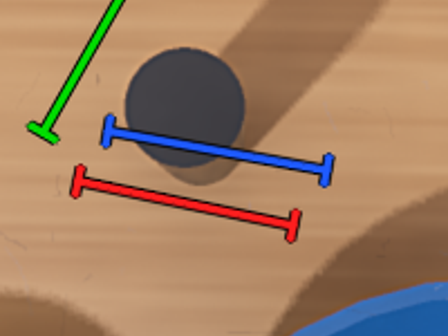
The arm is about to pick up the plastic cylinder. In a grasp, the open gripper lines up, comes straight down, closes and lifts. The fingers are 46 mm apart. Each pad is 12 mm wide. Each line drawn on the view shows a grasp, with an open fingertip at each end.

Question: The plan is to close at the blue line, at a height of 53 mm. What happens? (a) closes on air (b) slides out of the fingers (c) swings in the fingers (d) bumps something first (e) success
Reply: e
